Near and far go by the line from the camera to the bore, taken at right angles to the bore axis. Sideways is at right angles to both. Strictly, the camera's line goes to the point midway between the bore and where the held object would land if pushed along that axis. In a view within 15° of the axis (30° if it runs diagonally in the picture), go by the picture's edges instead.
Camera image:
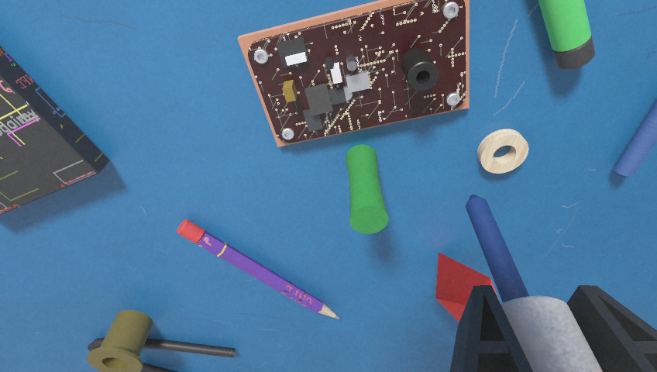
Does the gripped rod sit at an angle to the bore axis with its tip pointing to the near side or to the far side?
Near side
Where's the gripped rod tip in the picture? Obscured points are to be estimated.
(472,195)
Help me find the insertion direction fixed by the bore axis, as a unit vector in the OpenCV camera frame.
[0.00, -0.61, 0.79]
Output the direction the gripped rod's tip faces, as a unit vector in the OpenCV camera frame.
[-0.02, -0.69, 0.72]
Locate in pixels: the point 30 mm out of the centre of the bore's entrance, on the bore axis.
(443,115)
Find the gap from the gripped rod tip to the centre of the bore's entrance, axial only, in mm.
67.1 mm
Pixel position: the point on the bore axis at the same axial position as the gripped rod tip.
(486,195)
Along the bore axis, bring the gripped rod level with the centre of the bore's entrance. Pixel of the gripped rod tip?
(414,77)
